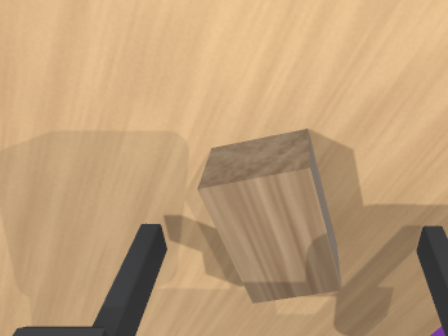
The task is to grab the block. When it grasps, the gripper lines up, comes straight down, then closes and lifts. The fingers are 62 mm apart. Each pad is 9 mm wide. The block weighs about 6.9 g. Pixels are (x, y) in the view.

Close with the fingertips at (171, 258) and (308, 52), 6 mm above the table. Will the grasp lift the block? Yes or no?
No
